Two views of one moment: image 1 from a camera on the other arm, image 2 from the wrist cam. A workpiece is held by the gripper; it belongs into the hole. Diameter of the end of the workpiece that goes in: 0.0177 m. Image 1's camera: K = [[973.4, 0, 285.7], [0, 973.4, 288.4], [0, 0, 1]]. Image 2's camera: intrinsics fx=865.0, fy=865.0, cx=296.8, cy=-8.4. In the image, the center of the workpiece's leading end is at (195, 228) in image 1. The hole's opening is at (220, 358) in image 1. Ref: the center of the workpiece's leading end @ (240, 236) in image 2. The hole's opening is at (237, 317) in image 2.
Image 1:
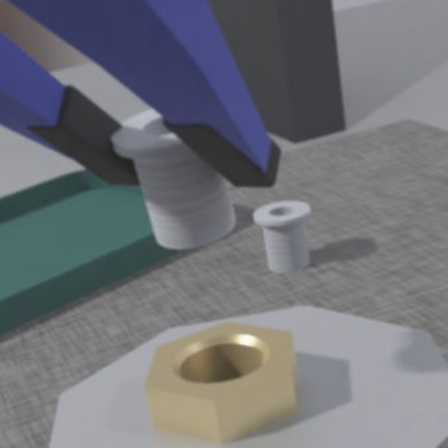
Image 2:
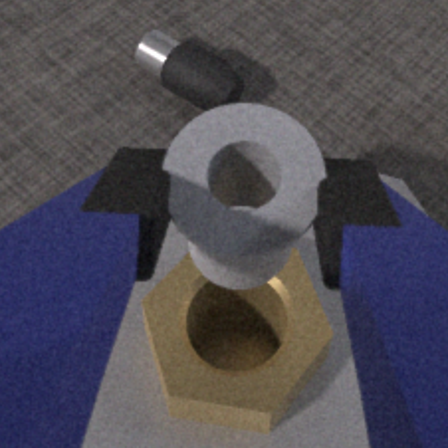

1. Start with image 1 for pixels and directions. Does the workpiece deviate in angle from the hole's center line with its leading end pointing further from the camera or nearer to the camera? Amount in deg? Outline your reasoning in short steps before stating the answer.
If it were straight, the workpiece would be seen about 70° from end-on
It's seen about 64° from end-on
Its back end leans 70 - 64 = 6° nearer to the camera, so its leading end points further from the camera
Answer: Further, 6°
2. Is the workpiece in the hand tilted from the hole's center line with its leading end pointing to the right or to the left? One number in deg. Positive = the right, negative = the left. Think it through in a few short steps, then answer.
Leading end at (195, 228)
20 mm back along its center line: (173, 143)
If it were straight, that would be at (179, 139)
The difference has a component of 6.9 px to the left
At about 4.84 px/mm, that's 6.9 / 4.84 = 1.4 mm
Its back end leans asin(1.4 / 20) = 4° that way, so its leading end points to the right
Answer: 4
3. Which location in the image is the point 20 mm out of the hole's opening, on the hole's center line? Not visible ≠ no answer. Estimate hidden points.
(206, 279)
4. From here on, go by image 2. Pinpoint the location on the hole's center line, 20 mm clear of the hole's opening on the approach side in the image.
(240, 269)
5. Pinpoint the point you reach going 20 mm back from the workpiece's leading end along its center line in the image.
(243, 187)
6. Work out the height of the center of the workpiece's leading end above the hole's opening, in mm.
32.4 mm
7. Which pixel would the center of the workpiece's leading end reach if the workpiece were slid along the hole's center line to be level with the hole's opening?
(235, 318)
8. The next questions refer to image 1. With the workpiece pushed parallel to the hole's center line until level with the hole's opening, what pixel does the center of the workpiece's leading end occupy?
(219, 358)
